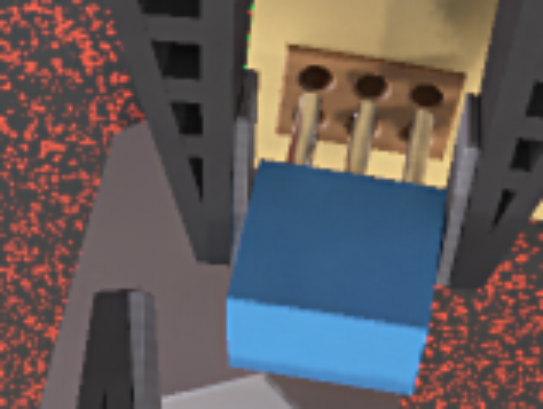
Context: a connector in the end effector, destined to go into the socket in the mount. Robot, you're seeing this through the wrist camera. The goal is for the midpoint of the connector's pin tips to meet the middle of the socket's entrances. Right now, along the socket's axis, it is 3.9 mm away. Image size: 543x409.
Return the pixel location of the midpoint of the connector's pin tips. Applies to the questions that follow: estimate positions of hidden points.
[364, 126]
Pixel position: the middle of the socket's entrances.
[367, 108]
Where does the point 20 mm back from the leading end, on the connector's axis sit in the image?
[343, 237]
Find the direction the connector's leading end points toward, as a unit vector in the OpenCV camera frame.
[0.10, -0.88, 0.46]
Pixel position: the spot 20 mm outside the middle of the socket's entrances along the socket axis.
[354, 209]
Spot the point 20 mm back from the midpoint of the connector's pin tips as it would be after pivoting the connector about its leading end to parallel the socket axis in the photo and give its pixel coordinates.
[351, 231]
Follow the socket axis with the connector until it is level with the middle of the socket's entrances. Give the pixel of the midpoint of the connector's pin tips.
[367, 108]
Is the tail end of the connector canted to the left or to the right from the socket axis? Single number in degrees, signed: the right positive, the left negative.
-3
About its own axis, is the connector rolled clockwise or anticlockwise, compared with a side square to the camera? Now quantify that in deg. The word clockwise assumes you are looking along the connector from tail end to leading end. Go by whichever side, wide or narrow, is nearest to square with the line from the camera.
2 degrees anticlockwise
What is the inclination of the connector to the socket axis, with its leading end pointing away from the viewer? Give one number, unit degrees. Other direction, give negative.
-5
